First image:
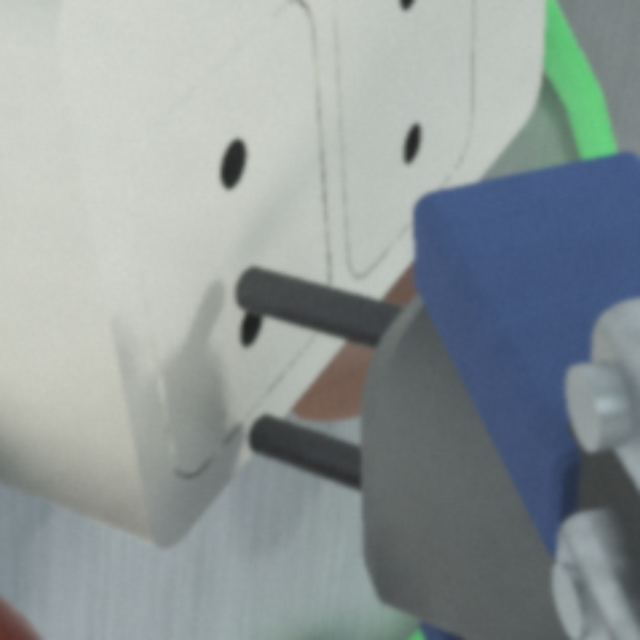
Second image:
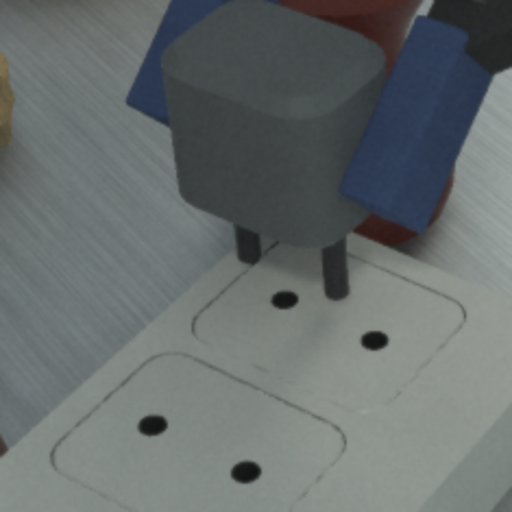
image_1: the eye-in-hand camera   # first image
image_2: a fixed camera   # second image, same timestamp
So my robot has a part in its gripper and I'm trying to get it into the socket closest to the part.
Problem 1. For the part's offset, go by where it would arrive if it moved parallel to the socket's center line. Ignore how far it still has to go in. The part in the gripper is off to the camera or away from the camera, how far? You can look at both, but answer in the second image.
Away from the camera, 10 mm.
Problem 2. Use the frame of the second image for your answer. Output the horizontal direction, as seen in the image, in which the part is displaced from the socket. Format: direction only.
left
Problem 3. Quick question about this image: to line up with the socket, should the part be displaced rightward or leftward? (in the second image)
It should be displaced rightward.
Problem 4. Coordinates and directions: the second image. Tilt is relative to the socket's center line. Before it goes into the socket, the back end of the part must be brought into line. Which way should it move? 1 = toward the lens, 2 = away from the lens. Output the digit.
1
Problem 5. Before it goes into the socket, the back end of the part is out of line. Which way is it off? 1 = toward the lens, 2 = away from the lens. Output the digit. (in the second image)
2
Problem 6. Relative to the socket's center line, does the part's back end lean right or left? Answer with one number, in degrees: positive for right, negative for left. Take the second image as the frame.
-1
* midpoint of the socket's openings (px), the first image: (242, 248)
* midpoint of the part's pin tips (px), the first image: (249, 362)
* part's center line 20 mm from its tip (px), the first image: (443, 425)
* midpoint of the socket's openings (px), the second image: (329, 320)
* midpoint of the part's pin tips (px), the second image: (292, 275)
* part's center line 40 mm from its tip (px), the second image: (275, 86)
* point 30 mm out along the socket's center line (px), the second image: (320, 184)
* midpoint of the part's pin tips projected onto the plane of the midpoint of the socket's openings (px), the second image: (293, 284)
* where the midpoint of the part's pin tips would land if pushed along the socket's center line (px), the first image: (231, 357)
